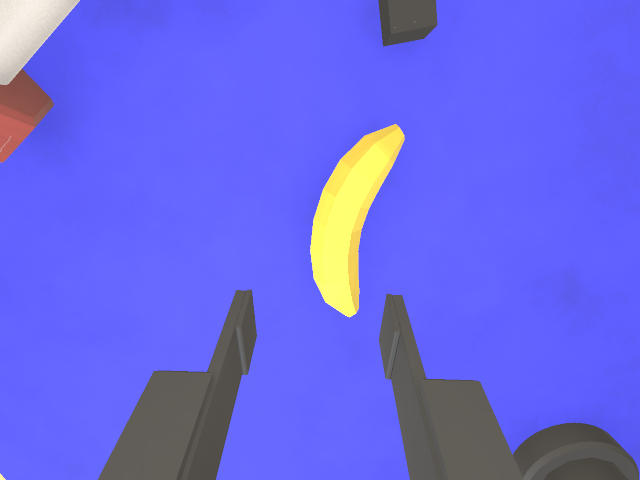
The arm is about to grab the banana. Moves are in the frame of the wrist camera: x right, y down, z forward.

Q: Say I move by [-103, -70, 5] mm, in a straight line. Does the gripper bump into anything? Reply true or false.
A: false
